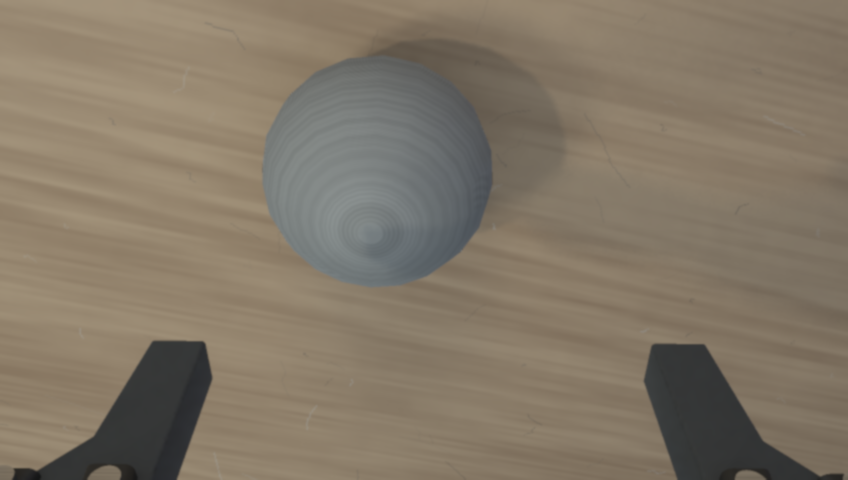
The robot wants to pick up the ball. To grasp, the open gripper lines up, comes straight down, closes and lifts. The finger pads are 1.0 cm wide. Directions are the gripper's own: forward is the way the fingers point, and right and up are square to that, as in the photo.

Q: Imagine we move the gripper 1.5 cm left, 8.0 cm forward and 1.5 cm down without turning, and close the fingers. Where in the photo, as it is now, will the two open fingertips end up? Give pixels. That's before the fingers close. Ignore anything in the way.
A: (236, 209) and (518, 210)

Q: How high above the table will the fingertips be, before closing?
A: 4.1 cm

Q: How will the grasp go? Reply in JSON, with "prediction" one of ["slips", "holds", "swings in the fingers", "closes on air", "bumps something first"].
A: {"prediction": "holds"}
